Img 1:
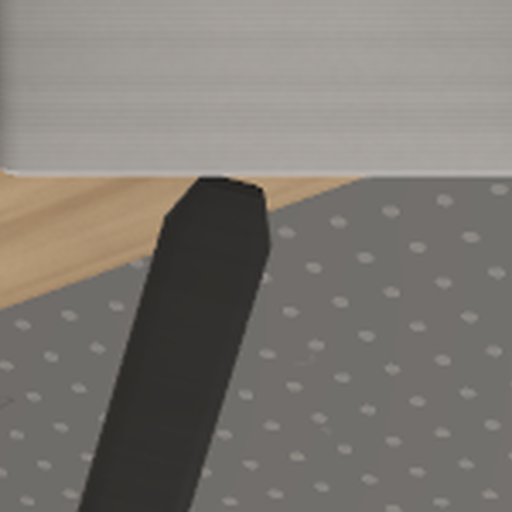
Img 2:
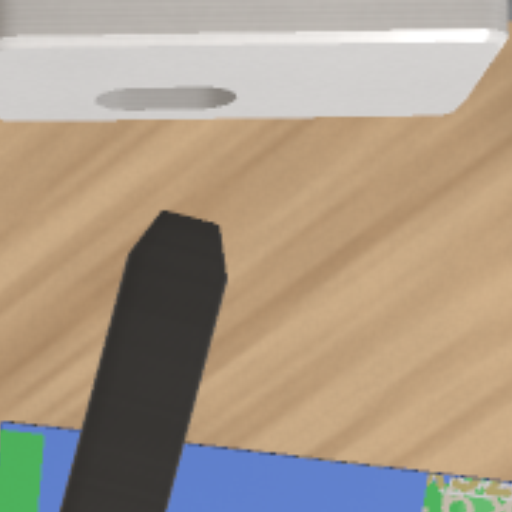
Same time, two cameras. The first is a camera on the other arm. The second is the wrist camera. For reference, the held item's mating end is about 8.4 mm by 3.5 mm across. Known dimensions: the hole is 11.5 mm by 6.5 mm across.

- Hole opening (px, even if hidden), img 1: (203, 82)
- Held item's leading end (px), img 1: (232, 185)
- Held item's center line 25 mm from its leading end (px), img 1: (146, 468)
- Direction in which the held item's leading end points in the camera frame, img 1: [0.27, -0.92, -0.28]
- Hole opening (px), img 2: (165, 98)
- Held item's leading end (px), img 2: (190, 219)
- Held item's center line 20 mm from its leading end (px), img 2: (127, 456)
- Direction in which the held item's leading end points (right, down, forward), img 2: [0.26, -0.97, 0.03]
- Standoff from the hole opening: 9.4 mm
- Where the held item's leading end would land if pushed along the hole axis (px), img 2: (188, 105)
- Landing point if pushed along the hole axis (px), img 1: (231, 70)
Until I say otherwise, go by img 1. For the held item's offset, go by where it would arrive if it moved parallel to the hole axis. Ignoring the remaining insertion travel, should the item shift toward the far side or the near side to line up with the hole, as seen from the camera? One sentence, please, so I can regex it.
It should shift toward the near side.
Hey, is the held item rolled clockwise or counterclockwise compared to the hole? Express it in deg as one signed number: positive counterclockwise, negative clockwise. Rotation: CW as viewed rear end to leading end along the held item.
-0.3
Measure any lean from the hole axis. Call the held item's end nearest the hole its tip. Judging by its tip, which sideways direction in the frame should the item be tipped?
Left
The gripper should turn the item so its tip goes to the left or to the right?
So the tip goes to the left.
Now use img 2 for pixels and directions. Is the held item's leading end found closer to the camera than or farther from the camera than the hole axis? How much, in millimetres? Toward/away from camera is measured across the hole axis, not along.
Farther, 2.2 mm
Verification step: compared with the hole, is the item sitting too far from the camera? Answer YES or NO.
YES
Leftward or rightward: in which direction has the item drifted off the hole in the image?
Rightward
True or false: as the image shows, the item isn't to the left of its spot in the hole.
True
